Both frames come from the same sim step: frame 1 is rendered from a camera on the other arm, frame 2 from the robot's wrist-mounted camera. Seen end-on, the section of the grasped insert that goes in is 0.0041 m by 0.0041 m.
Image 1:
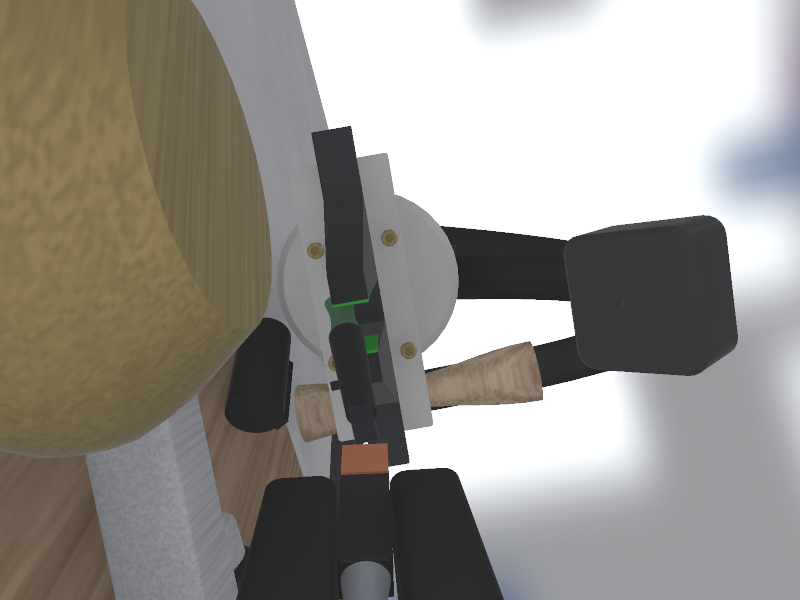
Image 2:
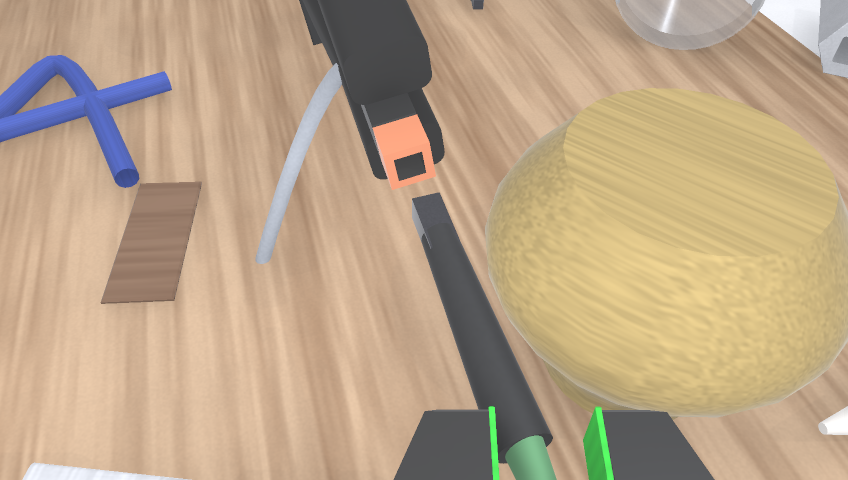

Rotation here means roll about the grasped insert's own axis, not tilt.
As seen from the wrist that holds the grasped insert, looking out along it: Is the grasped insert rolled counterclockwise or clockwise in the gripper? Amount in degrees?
2° clockwise
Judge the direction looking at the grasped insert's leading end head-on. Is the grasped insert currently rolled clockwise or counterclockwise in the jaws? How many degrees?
2° counterclockwise
